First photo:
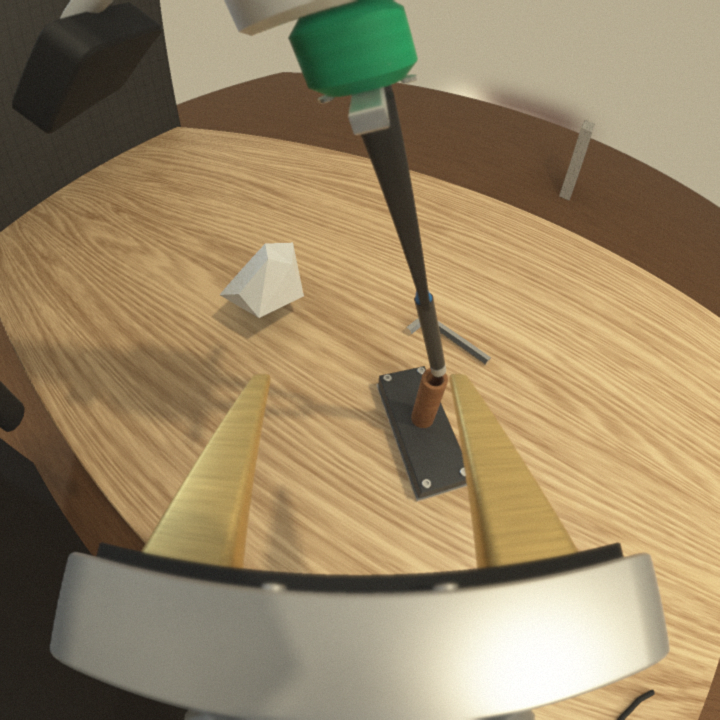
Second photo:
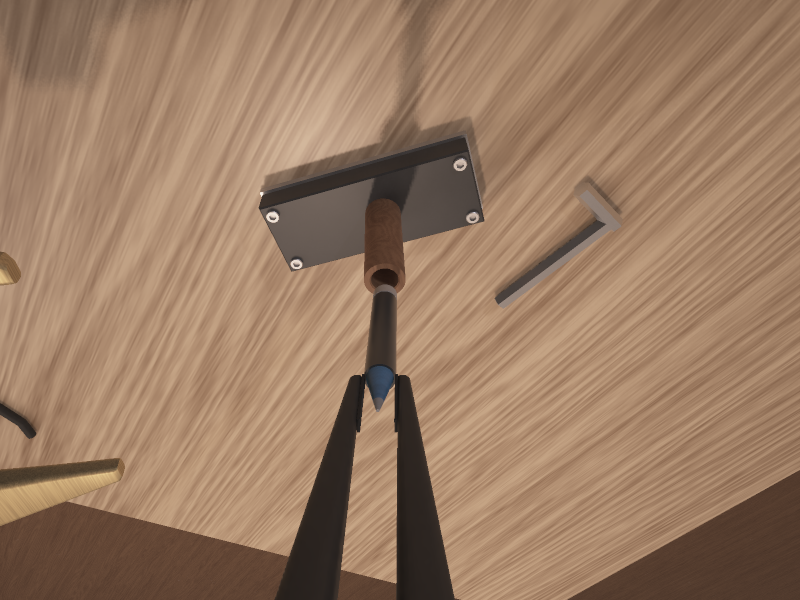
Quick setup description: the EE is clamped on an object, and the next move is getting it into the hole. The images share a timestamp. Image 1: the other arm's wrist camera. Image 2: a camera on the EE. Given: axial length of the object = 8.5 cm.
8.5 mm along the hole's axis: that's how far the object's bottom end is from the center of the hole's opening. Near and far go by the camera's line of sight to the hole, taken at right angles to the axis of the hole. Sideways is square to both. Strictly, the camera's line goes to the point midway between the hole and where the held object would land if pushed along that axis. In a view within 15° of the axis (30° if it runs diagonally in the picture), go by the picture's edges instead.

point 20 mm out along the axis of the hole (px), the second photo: (385, 311)
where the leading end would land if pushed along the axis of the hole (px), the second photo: (384, 282)
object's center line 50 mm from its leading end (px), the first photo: (428, 321)
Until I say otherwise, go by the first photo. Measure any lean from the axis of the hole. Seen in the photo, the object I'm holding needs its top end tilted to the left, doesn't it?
No
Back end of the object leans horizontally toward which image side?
Left
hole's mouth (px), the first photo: (435, 378)
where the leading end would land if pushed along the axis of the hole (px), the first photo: (436, 378)
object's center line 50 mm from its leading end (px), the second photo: (381, 351)
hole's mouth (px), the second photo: (384, 280)
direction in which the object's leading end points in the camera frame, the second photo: [0.00, -0.38, 0.92]
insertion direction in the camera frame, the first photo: [-0.02, 0.61, 0.79]
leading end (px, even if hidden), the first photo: (438, 371)
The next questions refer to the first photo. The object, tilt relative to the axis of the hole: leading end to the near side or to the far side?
far side
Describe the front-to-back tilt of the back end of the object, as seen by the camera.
Leaning toward the camera
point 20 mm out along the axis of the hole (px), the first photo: (440, 360)
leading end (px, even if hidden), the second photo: (385, 294)
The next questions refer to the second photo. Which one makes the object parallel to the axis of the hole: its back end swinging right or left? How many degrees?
right, 2.0°
